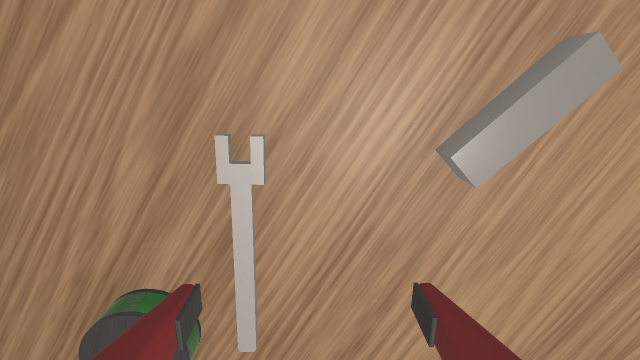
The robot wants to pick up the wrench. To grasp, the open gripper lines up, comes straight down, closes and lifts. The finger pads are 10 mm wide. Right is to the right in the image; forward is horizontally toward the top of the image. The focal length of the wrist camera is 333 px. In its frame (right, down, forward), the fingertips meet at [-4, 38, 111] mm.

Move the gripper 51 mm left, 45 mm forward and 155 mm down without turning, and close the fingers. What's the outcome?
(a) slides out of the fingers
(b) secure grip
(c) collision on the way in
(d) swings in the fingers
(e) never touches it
e
